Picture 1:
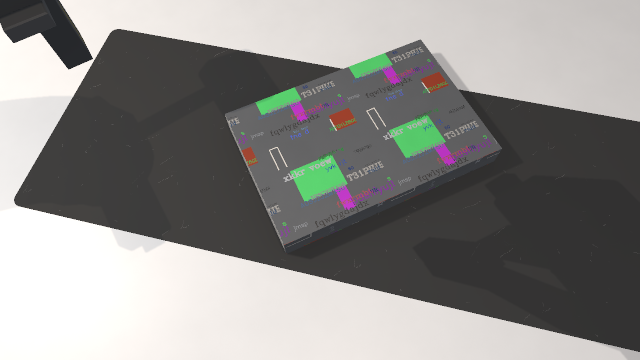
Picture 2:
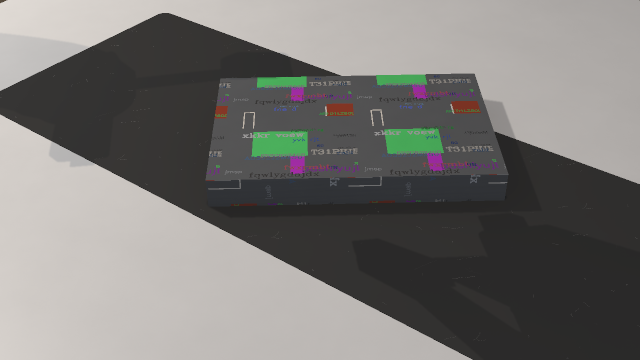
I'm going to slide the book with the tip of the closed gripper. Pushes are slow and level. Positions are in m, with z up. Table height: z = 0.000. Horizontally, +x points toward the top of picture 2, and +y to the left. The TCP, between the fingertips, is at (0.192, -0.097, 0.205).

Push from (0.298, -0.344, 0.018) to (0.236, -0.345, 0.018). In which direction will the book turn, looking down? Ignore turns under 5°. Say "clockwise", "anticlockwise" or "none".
clockwise
